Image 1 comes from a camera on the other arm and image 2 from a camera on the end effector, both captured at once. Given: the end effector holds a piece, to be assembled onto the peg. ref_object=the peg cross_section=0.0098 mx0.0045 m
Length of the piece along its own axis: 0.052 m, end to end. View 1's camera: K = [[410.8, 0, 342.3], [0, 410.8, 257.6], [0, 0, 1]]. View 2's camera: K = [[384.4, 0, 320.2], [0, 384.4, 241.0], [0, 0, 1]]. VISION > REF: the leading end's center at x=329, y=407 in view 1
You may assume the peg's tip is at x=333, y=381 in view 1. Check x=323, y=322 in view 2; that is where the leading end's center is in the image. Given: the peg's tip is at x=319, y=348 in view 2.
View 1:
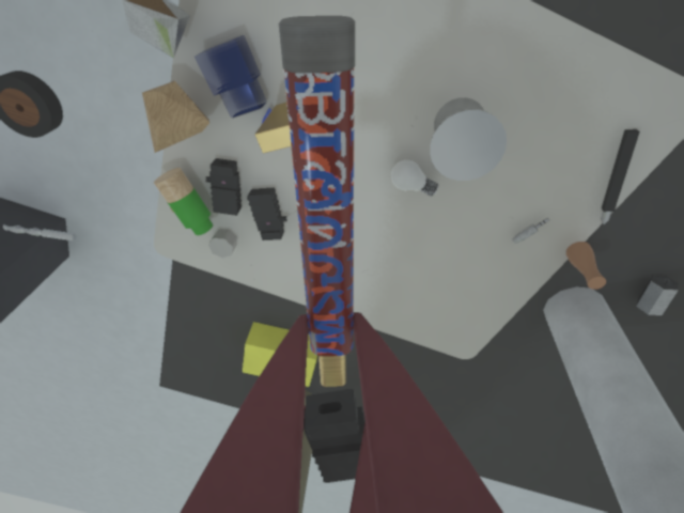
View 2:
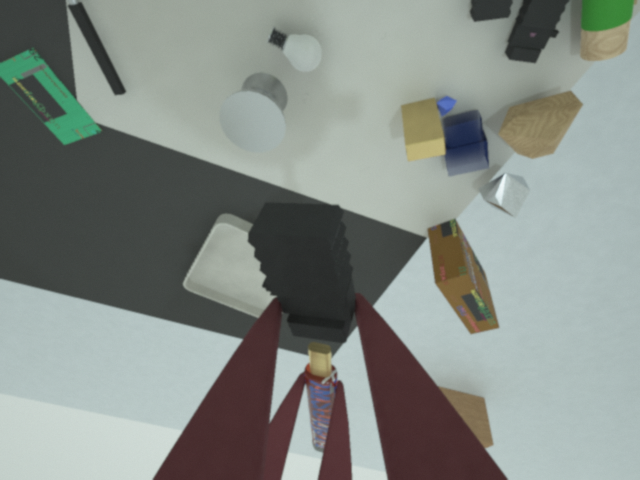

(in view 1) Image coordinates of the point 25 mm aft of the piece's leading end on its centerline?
x=339, y=437
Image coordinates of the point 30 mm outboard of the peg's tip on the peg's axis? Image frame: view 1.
x=335, y=422
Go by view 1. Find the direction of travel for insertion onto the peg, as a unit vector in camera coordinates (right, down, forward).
[-0.01, -0.79, -0.62]
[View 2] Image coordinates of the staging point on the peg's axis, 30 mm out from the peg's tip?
x=317, y=306
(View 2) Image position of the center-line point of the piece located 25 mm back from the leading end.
x=311, y=279
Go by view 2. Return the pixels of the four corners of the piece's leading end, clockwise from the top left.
x=303, y=302, x=355, y=308, x=346, y=344, x=291, y=336
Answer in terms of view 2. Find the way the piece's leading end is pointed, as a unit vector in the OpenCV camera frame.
[0.17, 0.72, 0.68]
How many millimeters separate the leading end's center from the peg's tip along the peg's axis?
19.4 mm
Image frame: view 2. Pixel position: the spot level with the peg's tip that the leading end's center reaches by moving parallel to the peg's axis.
x=324, y=347
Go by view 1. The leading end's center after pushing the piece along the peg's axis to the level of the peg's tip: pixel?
x=328, y=380
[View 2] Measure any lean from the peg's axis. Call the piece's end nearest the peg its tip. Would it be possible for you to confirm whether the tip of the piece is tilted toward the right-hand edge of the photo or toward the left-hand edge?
It is tilted toward the right-hand edge.
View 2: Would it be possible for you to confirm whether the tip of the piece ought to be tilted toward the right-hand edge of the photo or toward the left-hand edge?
It ought to be tilted toward the left-hand edge.
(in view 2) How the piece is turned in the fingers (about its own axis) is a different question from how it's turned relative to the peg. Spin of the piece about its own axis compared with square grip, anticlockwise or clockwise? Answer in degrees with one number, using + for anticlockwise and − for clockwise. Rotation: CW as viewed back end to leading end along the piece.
-17
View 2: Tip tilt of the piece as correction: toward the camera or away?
As correction, the tip should be tilted 2° away from the camera.
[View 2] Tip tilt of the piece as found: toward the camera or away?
As found, the tip is tilted 2° toward the camera.
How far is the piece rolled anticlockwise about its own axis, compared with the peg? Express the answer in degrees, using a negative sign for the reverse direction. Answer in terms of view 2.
-1
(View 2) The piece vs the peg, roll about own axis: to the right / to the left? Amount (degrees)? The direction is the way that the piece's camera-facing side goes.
1° left
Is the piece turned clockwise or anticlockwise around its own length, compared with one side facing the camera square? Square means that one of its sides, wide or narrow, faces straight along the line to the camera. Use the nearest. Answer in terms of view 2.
Clockwise
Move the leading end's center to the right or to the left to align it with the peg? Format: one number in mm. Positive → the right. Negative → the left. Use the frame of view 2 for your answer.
-2.1
